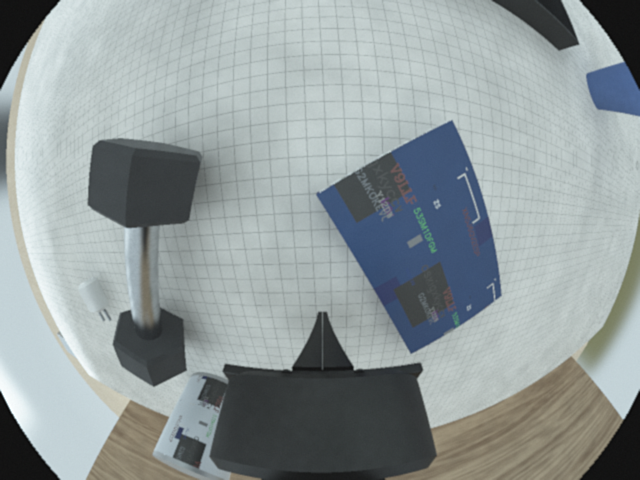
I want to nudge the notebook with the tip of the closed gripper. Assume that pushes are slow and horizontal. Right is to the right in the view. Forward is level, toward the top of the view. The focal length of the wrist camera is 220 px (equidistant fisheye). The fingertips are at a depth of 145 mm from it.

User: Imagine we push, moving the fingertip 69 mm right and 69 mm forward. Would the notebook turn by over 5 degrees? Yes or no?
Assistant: Yes

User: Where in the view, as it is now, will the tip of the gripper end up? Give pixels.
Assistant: [434, 216]

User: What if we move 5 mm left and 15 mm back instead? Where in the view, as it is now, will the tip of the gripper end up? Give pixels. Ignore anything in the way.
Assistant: [315, 329]
